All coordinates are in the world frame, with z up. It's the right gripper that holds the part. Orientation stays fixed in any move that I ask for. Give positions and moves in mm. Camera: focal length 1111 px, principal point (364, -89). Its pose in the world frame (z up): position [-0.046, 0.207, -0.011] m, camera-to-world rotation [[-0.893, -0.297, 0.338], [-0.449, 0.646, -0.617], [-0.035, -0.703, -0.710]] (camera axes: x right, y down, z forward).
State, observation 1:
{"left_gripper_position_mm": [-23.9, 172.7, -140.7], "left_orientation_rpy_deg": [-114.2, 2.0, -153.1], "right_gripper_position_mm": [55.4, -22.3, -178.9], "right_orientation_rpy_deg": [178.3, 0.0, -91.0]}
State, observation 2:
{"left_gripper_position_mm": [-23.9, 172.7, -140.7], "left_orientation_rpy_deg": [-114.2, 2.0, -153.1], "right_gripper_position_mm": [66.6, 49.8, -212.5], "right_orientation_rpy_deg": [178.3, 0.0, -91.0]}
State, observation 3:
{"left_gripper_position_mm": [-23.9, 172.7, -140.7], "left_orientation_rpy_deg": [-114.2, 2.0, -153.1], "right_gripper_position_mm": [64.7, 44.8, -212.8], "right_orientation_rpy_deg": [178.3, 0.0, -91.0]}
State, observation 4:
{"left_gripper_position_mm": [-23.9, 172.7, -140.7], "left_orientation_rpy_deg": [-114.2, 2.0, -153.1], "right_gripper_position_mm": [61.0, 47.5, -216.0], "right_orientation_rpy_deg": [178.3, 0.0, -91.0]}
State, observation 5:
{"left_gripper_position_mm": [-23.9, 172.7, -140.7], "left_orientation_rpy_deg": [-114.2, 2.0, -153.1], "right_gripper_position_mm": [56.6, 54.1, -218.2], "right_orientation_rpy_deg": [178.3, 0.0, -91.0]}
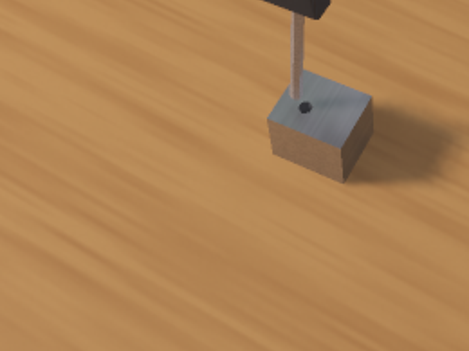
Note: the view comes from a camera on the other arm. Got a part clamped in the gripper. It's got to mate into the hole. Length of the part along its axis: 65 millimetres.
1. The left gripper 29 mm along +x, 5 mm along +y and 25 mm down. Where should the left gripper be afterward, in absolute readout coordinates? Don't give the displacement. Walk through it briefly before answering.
Now at [-23.9, 172.7, -140.7]
Move by [29.0, 5.0, -25.0]
x: -23.9 + 29.0 = 5.1
y: 172.7 + 5.0 = 177.7
z: -140.7 - 25.0 = -165.7
So: [5.1, 177.7, -165.7]
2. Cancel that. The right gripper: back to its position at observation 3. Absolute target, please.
[64.7, 44.8, -212.8]
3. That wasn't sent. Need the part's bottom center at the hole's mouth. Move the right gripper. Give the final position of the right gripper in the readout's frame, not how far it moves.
[54.1, 54.0, -222.1]
